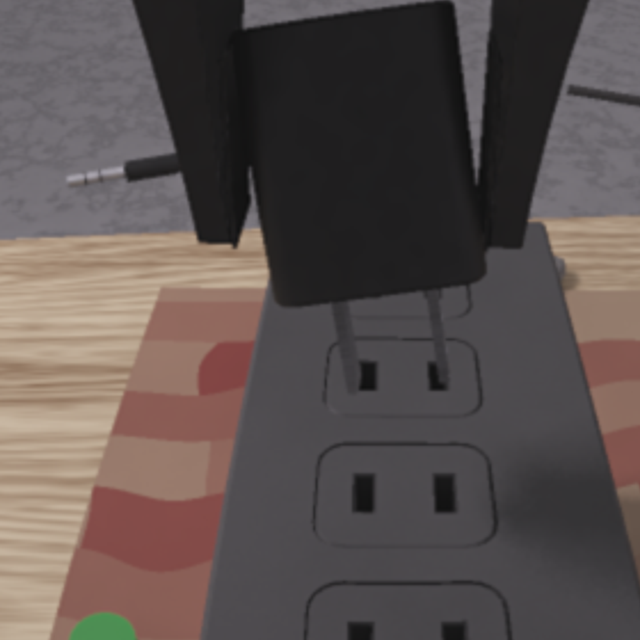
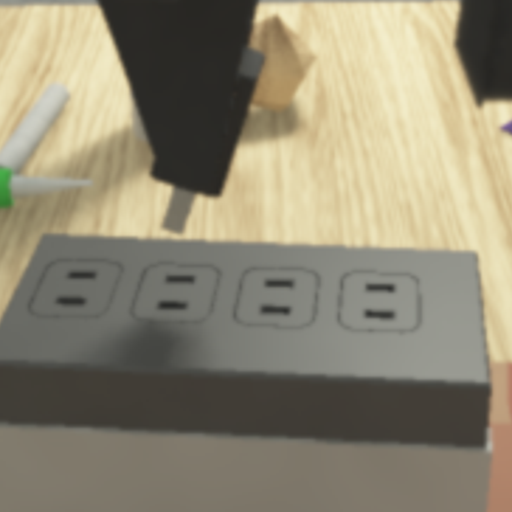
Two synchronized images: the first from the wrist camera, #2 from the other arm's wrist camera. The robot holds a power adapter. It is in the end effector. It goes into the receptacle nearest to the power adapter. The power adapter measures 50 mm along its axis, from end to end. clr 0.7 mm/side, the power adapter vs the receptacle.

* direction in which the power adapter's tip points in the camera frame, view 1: [0.12, 0.96, 0.27]
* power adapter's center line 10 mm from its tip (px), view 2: (185, 190)
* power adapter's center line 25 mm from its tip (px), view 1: (372, 207)
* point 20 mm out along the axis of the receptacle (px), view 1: (405, 397)
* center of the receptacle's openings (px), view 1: (404, 492)
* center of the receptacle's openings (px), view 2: (176, 292)
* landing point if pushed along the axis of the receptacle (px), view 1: (398, 490)
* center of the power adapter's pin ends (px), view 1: (399, 380)
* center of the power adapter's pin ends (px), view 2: (175, 222)
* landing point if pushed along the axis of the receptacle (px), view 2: (179, 290)
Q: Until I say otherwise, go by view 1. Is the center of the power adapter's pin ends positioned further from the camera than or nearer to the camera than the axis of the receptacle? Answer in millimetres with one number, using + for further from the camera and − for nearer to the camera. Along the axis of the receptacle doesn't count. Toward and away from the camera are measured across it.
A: +0.6
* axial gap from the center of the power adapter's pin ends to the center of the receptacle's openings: 22.6 mm
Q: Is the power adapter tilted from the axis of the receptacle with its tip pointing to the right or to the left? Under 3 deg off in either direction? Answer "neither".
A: right
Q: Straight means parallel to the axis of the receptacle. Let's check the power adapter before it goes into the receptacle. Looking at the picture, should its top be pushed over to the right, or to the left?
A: Right
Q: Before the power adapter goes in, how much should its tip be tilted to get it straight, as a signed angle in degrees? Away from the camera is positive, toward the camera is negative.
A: +17°
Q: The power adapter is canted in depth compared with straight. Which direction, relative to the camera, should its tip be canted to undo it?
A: Away from the camera
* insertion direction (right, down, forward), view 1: [-0.07, 0.85, 0.52]
